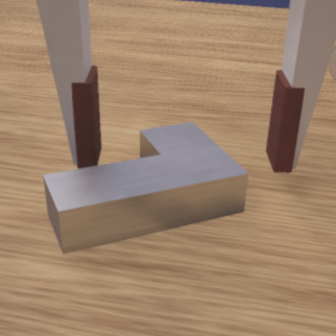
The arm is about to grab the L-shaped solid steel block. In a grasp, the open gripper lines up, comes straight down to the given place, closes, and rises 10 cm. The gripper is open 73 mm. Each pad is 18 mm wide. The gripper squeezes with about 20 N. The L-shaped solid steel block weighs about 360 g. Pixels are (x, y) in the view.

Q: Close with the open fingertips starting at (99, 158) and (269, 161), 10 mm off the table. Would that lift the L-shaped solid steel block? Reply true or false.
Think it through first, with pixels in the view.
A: Way in: clear.
The fingers overlap it by 8 mm from their tips.
Width at the pads: 35 mm
Once gripped, the pads press on it about 10° from head-on.
Weight: about 360 g
Center of mass: (155, 183), 21 mm horizontally from the middle of where it's gripped
The pads can hold that.
Answer: true
